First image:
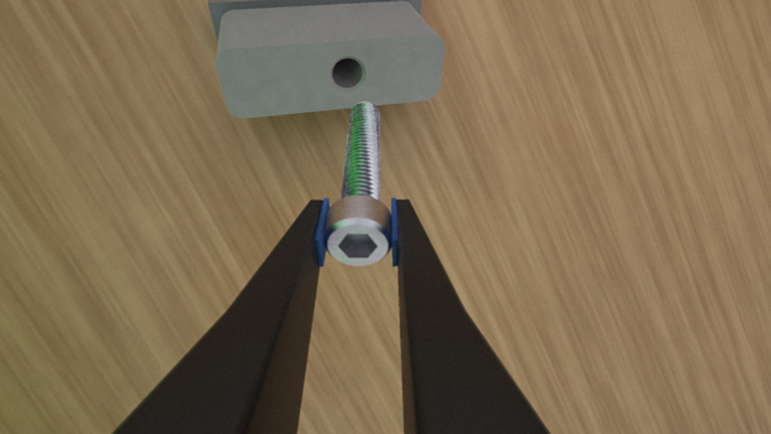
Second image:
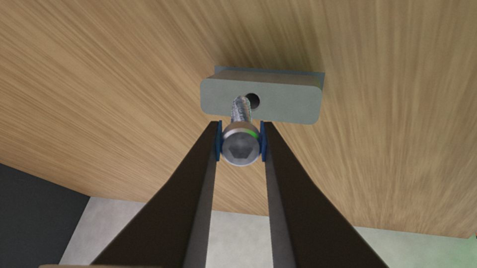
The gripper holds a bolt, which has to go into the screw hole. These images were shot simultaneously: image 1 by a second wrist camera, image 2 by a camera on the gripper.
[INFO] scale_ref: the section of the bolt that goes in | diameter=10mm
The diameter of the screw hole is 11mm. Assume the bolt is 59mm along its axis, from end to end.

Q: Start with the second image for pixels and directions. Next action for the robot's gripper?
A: Swing the bolt's tail end 12.9° left, pivoting on its leading end. Move the bolt 2 mm right and 4 mm down in the image. Then push it straight in.
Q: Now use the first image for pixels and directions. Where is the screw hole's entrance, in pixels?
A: (347, 74)
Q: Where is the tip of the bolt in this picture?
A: (364, 114)
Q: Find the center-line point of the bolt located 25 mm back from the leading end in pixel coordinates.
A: (362, 158)
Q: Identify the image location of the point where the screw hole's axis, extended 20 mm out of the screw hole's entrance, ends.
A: (358, 101)
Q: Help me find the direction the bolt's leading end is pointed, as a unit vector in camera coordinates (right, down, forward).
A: [0.00, -0.69, 0.72]
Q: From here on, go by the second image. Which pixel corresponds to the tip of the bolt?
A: (241, 103)
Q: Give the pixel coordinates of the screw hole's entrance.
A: (251, 101)
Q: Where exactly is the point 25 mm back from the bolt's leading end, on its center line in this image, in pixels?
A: (241, 118)
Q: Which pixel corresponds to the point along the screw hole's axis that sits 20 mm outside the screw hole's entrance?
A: (244, 110)
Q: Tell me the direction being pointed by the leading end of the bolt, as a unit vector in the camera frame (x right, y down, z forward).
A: [0.02, -0.40, 0.92]
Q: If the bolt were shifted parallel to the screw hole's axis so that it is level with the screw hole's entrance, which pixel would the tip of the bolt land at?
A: (248, 95)
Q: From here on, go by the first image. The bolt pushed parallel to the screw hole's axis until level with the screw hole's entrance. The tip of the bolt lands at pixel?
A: (353, 85)
